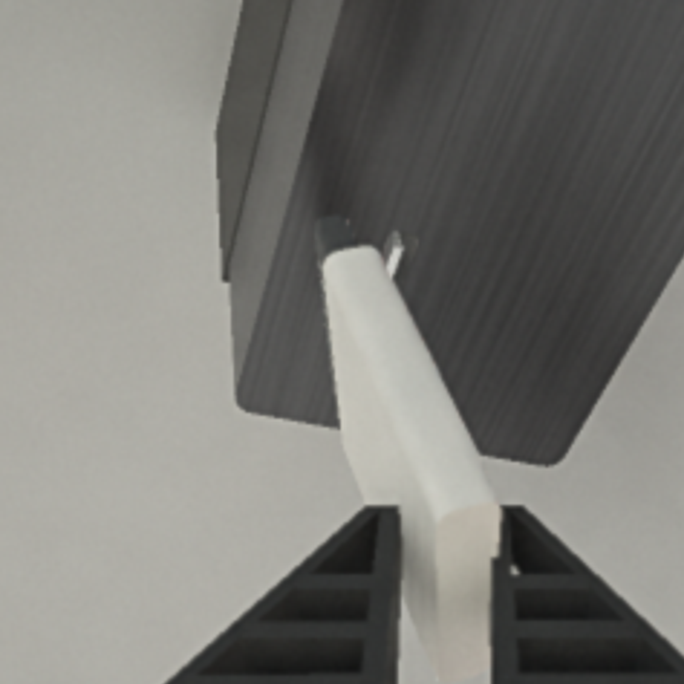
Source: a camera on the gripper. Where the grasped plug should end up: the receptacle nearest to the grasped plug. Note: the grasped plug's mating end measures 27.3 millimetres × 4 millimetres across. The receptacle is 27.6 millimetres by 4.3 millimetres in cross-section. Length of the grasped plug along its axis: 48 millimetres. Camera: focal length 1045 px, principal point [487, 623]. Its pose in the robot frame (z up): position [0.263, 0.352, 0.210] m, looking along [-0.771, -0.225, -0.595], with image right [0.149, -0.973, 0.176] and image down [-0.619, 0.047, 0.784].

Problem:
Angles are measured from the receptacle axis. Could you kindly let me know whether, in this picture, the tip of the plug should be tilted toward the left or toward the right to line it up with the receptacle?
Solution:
The tip should be tilted toward the right.
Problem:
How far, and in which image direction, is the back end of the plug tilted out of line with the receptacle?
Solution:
10° to the right
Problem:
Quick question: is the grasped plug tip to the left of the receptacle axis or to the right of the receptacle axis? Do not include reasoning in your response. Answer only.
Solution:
left
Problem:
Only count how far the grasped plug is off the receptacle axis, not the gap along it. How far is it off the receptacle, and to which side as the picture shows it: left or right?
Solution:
4.6 mm to the left
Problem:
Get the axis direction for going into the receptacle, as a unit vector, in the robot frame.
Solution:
[0.00, 0.00, -1.00]
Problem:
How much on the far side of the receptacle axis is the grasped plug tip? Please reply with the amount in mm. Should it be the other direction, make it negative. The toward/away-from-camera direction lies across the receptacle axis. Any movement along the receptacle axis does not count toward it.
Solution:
-10.5
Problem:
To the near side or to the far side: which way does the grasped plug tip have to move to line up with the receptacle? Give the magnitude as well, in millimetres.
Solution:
10.5 mm to the far side
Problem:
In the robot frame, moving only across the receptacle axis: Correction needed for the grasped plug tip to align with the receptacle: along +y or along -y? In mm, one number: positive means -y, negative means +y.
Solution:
6.5
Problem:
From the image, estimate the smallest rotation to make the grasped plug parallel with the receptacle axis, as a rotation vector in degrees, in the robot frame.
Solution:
[-10, 1, 0]
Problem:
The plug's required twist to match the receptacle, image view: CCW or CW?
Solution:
CW
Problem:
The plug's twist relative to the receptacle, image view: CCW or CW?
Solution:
CCW
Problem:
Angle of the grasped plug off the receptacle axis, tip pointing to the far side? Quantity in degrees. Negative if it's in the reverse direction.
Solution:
-3
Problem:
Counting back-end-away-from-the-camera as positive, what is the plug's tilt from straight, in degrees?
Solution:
3 degrees
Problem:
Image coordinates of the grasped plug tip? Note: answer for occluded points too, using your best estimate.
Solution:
[339, 311]
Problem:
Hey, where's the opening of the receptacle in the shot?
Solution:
[374, 317]
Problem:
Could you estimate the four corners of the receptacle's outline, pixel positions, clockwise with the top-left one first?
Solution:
[390, 228], [421, 236], [360, 394], [333, 388]
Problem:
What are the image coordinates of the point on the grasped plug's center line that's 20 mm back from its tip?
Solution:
[385, 416]
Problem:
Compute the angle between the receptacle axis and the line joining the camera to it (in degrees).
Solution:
36
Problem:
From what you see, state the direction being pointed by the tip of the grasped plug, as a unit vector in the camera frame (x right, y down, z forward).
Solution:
[-0.34, -0.78, 0.53]
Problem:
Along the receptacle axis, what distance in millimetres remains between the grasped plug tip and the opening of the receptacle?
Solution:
12.1 mm
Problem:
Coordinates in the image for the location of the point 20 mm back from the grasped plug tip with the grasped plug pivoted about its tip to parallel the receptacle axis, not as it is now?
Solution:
[354, 416]
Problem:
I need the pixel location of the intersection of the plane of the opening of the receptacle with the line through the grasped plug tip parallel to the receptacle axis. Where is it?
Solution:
[330, 256]
